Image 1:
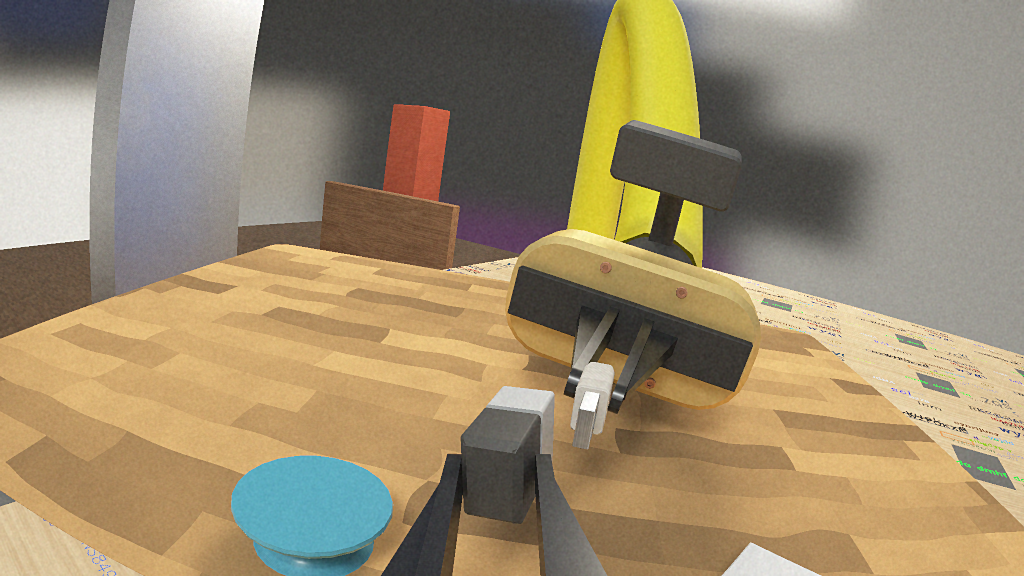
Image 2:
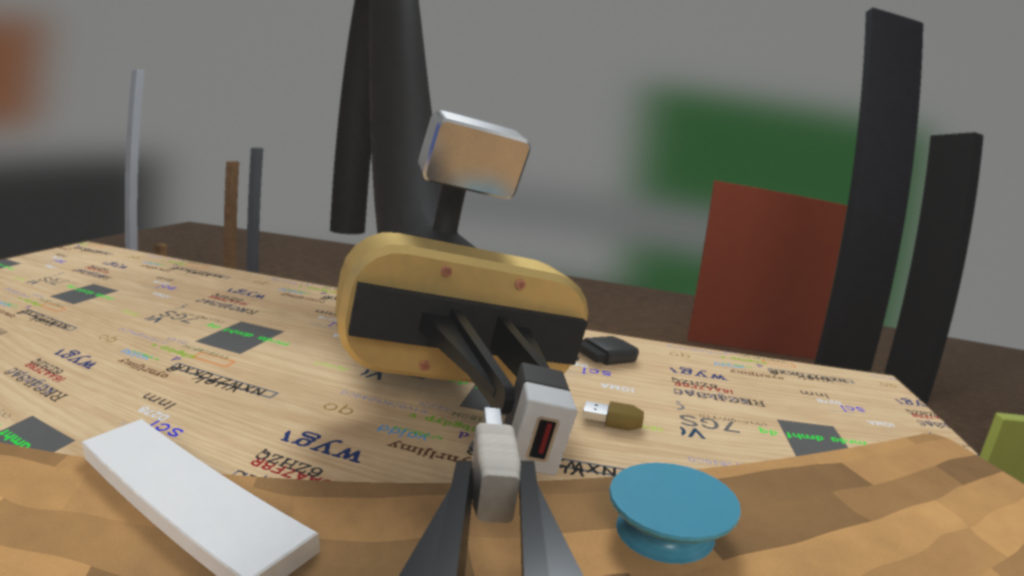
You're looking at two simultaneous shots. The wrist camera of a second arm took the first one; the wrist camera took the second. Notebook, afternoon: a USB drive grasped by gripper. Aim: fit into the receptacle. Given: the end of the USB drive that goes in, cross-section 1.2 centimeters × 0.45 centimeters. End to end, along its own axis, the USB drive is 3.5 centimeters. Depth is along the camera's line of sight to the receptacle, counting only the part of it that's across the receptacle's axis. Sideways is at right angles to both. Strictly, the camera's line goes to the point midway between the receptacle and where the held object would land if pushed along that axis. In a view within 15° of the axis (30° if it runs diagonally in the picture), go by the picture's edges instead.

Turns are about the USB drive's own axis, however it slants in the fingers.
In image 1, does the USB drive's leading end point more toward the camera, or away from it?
Toward

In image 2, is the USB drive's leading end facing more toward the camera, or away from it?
Away

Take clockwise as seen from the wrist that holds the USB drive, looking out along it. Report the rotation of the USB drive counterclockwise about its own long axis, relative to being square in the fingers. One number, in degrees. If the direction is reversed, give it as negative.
-8

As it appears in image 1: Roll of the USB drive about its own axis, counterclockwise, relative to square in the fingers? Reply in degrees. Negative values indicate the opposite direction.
8

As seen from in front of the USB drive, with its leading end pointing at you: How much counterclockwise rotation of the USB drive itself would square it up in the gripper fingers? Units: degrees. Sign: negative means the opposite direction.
-8
